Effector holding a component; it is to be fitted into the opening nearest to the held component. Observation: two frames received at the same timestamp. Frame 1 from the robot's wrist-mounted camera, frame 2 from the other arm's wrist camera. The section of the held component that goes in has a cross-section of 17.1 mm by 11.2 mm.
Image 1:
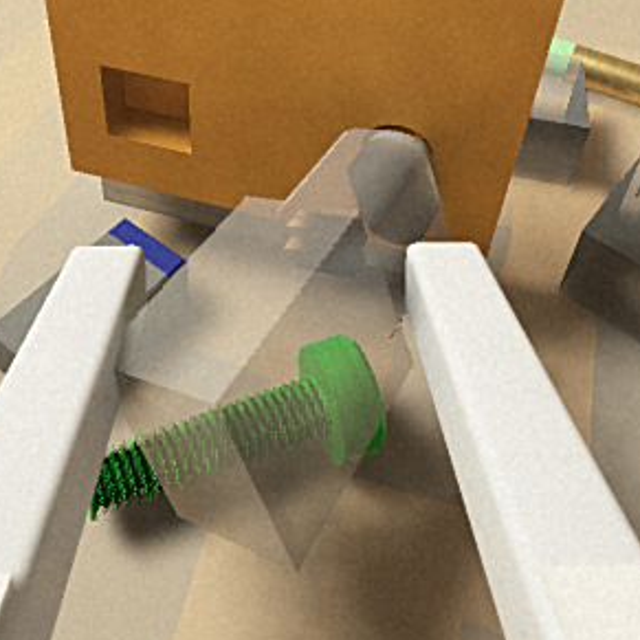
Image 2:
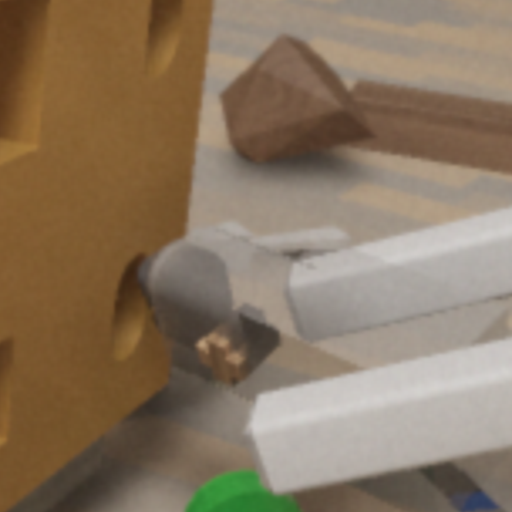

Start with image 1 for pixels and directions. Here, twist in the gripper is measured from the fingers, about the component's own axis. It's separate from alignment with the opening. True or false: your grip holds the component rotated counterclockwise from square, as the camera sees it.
True
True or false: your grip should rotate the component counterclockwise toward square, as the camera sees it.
False
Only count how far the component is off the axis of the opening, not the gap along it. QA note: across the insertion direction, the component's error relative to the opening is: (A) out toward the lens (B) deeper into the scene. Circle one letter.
A
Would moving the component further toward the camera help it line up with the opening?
No
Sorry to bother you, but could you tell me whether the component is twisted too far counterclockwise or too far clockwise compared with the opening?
Counterclockwise
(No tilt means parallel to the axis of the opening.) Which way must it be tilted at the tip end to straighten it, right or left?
left
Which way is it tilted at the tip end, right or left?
right
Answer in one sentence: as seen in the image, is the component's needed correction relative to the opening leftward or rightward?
Its needed correction is leftward.
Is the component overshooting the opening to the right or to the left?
right
